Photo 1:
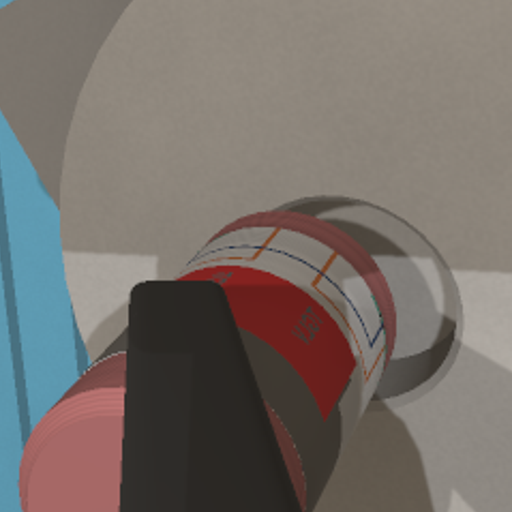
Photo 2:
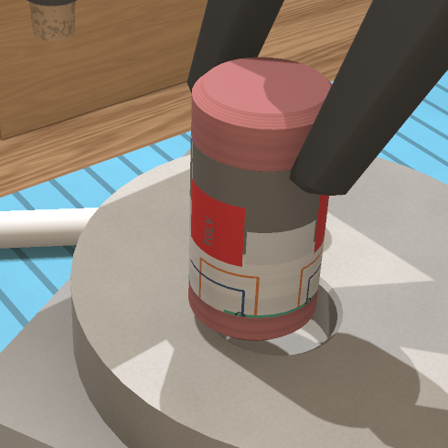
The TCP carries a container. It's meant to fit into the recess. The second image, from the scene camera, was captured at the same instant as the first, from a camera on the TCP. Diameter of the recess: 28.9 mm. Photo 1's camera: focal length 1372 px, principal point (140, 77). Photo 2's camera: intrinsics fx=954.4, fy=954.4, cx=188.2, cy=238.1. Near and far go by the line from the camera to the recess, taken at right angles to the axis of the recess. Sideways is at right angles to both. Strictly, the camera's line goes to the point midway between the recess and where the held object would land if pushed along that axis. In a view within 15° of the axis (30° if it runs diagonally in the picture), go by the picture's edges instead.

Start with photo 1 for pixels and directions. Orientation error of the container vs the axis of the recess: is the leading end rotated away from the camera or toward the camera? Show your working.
If it were straight, the container would be seen about 33° from end-on
It's seen about 30° from end-on
Its back end leans 33 - 30 = 3° toward the camera, so its leading end points away from the camera
=> Away
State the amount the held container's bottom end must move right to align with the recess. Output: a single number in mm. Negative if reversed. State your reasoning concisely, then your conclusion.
Leading end at (295, 305), recess at (342, 306)
Gap along the axis ≈ 2.4 mm
Pushed straight in, it lands at (300, 296)
Its miss has a component of 41.1 px left
Scale that way ≈ 7.87 px/mm
Offset = 41.1 / 7.87 = 5.2 mm
=> +5.2
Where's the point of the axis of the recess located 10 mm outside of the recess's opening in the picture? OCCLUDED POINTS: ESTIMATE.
(321, 344)
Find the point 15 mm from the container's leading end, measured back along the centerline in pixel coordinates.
(258, 356)
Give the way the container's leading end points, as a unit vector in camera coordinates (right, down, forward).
[0.39, -0.26, 0.88]
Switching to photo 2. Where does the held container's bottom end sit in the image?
(251, 304)
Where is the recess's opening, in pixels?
(272, 305)
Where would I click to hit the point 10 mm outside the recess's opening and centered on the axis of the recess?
(277, 270)
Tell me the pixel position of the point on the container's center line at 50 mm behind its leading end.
(265, 94)
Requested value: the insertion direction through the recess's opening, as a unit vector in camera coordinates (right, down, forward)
[-0.05, 0.78, 0.62]
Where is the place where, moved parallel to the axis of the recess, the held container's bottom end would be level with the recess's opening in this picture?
(250, 313)
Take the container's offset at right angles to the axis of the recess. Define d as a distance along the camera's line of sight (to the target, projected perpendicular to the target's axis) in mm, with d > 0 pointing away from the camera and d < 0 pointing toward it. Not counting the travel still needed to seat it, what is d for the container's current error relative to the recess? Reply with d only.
-3.5
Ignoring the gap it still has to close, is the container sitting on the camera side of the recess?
Yes
